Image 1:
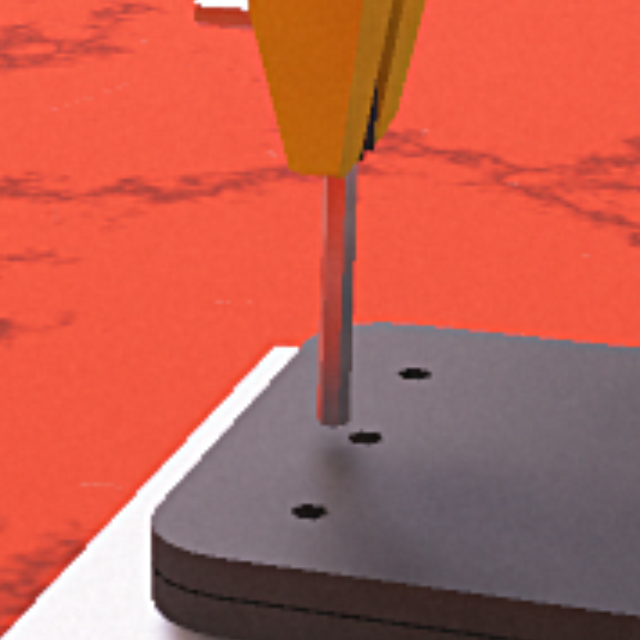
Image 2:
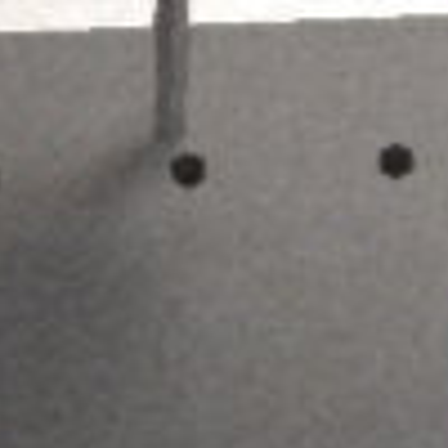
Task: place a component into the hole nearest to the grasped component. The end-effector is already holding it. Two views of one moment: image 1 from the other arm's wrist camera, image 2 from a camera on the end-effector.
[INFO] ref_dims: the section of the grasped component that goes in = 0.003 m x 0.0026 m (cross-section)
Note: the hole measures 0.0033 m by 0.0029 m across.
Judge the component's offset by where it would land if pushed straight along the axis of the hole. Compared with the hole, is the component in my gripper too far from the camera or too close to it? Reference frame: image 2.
It's too far from the camera.
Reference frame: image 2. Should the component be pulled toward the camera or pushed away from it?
pulled
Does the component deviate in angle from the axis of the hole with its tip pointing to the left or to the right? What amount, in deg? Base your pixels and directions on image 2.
Right, 2°
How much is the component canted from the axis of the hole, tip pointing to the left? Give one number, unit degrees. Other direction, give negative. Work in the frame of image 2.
-2
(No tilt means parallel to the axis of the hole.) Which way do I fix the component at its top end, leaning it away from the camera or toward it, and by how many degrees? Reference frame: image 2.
Away from the camera, 2°
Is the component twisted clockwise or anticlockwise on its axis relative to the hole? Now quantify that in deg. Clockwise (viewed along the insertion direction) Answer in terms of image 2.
Hard to tell from this view: somewhere between 12° clockwise and 17° anticlockwise. I'd look again from closer, or from another side.
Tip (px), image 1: (332, 421)
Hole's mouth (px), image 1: (365, 438)
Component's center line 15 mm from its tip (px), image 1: (337, 261)
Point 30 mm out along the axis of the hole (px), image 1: (369, 110)
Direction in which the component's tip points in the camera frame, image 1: [0.00, 0.96, 0.29]
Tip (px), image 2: (168, 129)
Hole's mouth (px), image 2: (188, 170)
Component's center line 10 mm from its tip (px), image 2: (170, 62)
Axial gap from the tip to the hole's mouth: 1.9 mm
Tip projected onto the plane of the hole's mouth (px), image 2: (167, 141)
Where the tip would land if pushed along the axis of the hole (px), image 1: (332, 441)
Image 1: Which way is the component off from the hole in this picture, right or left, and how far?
Left, 2.9 mm
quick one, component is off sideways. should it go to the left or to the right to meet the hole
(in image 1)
to the right
